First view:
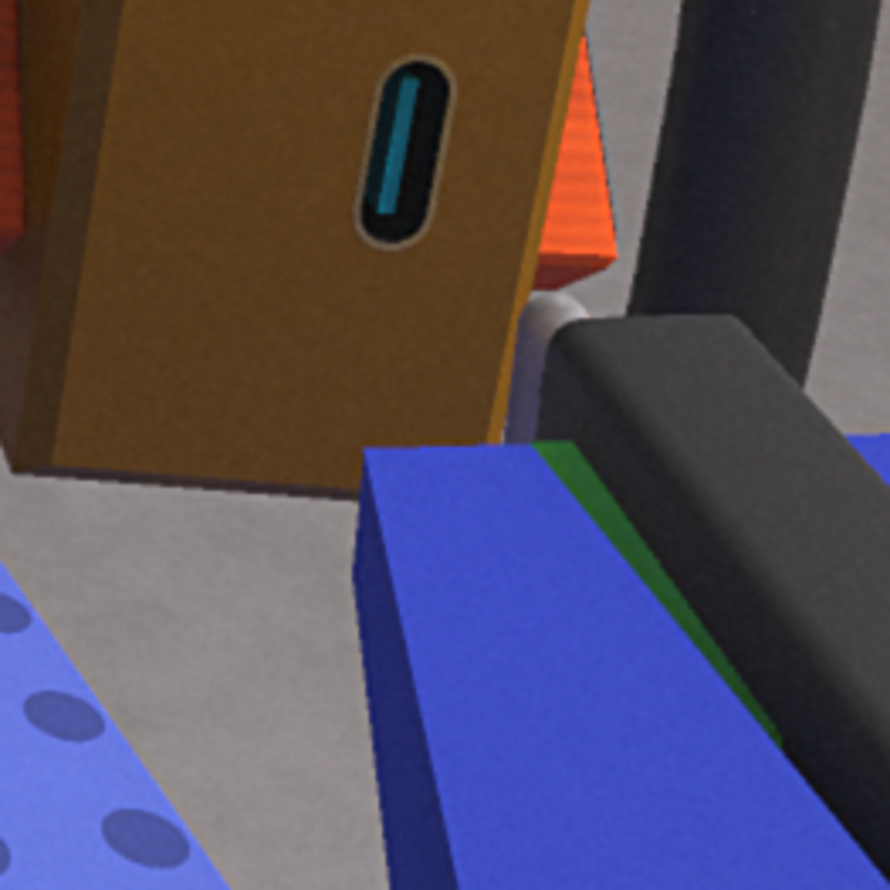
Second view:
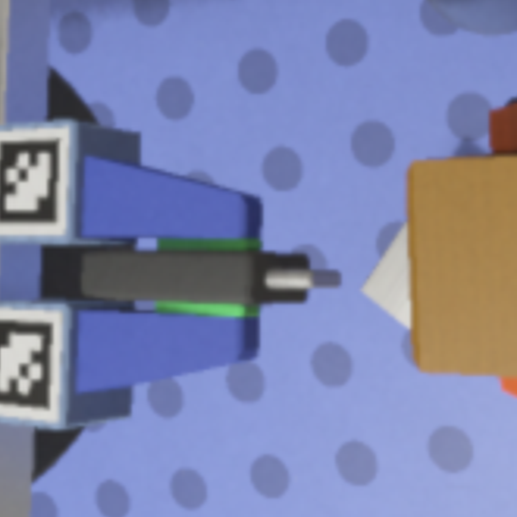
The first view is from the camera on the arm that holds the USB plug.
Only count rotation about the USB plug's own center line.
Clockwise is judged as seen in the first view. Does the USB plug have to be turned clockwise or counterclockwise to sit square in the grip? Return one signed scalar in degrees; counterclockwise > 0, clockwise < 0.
0.0
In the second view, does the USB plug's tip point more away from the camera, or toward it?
toward
